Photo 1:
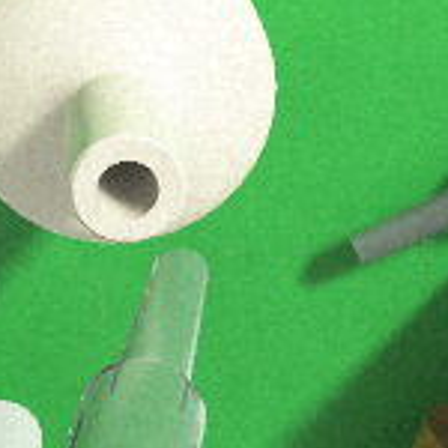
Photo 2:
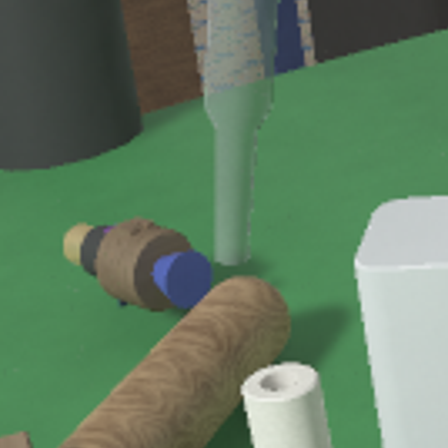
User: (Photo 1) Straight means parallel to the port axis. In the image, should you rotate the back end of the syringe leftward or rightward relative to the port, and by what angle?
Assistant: Rightward, 12°
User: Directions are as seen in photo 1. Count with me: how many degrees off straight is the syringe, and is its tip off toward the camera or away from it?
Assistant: 2 degrees, toward the camera.
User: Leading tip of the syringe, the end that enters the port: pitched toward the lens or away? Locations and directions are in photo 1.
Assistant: Toward the lens
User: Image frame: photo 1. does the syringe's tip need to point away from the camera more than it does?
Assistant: yes
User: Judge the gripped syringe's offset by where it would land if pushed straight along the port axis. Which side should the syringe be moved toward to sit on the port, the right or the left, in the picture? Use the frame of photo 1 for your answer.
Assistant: left
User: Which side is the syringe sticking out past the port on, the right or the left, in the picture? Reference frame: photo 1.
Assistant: right
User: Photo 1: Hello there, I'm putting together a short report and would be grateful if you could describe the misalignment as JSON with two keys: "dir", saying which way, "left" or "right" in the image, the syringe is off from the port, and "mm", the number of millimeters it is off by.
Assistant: {"dir": "right", "mm": 3.6}
